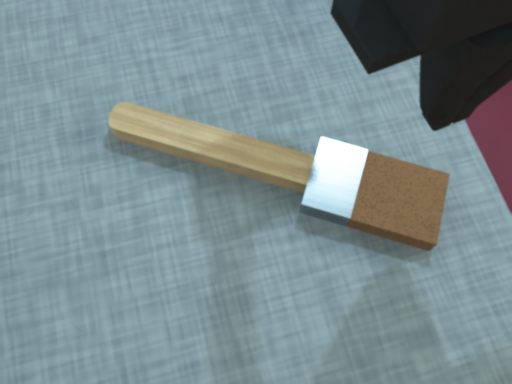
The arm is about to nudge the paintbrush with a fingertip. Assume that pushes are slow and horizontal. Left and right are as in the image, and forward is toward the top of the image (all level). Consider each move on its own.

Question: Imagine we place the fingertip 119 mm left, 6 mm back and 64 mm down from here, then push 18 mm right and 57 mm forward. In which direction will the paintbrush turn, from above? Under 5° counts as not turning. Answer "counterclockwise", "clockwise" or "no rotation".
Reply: clockwise

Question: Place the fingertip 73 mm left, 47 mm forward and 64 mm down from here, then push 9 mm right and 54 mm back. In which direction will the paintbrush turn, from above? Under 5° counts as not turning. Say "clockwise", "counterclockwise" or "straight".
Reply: counterclockwise

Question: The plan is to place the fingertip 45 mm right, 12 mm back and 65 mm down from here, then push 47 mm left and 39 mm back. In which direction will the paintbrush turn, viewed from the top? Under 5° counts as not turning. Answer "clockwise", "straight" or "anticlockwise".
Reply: clockwise

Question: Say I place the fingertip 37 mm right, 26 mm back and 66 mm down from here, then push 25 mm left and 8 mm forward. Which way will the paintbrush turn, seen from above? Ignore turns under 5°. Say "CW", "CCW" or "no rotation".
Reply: no rotation

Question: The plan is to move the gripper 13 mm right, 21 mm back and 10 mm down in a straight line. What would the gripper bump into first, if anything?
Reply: Nothing

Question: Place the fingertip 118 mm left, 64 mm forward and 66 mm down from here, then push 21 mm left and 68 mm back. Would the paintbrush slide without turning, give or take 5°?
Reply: No.

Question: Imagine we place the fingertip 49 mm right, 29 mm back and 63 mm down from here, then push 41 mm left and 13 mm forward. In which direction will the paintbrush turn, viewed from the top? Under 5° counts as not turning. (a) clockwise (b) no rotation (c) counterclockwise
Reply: b

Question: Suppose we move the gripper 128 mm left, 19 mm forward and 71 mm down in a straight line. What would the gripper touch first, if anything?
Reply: The paintbrush

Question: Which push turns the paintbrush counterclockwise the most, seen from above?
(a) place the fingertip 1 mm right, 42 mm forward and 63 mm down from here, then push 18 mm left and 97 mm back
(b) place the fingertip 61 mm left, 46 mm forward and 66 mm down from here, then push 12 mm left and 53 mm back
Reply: (b)

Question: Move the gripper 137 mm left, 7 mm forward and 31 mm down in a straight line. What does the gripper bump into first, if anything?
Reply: Nothing

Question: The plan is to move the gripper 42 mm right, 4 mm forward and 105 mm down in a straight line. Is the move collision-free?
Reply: No
